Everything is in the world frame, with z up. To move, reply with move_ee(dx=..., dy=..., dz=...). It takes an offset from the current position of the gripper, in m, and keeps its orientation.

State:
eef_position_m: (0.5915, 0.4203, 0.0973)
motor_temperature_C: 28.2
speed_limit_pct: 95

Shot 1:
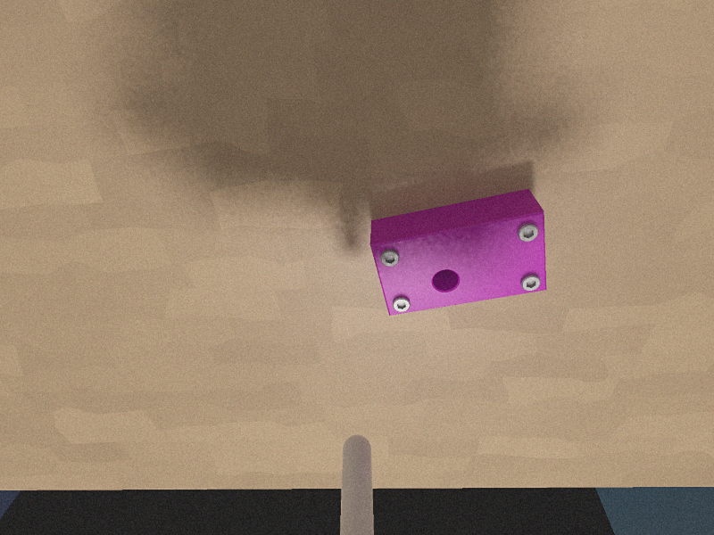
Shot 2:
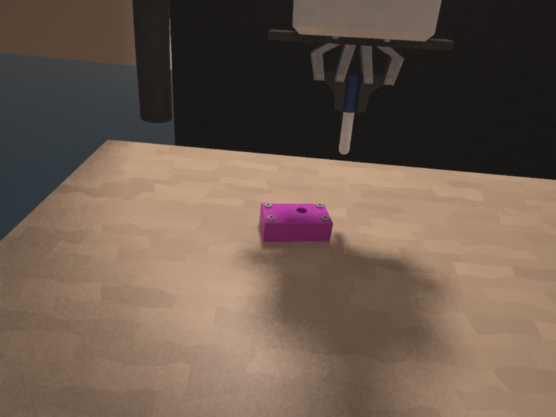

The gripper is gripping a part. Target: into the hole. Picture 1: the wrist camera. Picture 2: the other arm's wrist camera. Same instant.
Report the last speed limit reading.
95%

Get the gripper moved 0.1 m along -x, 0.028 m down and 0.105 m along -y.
move_ee(dx=-0.1000, dy=-0.1050, dz=-0.0280)
